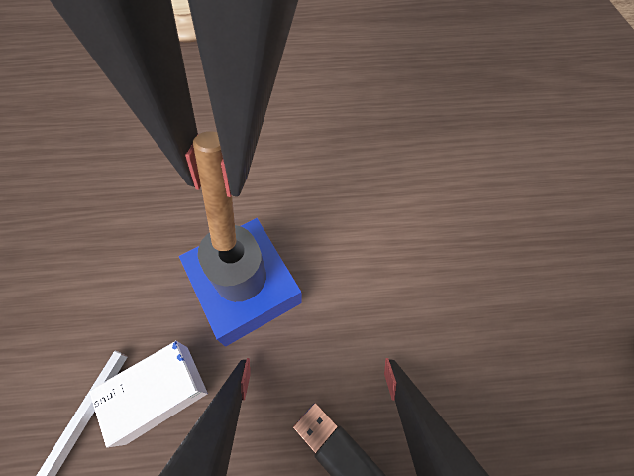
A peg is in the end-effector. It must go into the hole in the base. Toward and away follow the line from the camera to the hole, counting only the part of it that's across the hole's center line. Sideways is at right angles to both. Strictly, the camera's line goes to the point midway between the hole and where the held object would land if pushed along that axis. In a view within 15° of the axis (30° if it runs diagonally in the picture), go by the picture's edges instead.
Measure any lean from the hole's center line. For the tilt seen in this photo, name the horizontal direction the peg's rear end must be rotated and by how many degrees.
Left, 10.1°
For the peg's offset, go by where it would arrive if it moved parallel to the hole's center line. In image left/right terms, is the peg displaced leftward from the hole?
Yes
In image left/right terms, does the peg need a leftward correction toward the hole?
No
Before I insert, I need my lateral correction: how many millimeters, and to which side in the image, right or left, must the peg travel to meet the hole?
1.0 mm, right
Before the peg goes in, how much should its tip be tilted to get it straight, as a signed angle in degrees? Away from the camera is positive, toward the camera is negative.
+6.9°
